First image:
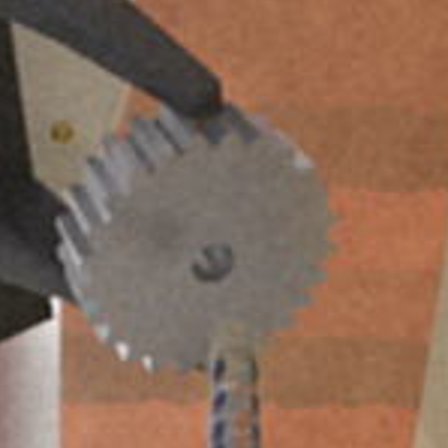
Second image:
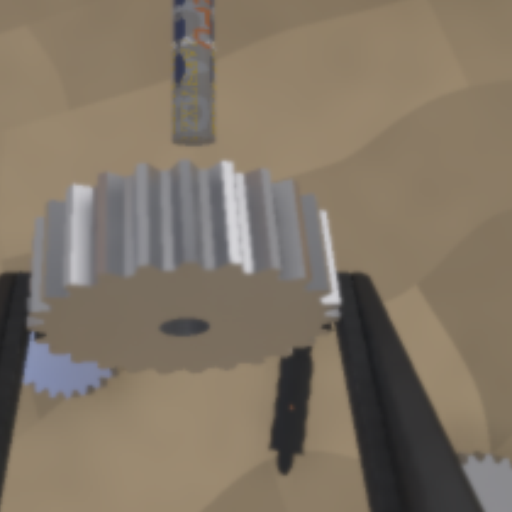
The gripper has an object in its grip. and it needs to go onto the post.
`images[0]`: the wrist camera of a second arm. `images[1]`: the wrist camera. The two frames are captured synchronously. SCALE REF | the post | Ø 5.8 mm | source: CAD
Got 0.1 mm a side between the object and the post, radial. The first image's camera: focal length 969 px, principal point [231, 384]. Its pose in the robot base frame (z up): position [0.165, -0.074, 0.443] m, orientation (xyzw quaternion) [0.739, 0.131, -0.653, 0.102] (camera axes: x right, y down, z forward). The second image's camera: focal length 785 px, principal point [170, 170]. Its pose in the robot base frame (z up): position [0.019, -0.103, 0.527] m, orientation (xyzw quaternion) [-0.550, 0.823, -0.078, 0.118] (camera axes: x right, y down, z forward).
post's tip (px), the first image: [235, 334]
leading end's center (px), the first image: [213, 263]
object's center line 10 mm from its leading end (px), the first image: [188, 228]
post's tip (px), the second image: [193, 141]
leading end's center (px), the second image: [180, 237]
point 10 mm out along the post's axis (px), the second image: [194, 216]
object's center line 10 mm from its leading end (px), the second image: [183, 312]
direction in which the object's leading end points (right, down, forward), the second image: [-0.04, -0.85, 0.52]
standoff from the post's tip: 13.0 mm
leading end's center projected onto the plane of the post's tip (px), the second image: [180, 136]
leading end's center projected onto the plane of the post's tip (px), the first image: [212, 322]
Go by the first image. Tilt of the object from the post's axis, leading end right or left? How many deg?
21° right
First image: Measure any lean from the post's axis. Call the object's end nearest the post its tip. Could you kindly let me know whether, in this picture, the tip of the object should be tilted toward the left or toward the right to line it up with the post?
The tip should be tilted toward the left.
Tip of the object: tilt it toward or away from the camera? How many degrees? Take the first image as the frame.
Away, 3°
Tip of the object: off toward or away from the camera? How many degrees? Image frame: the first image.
Toward, 3°
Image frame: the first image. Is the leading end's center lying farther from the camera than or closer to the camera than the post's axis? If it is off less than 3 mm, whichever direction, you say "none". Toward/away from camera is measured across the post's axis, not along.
none
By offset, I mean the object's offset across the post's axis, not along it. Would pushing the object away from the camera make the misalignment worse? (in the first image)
No
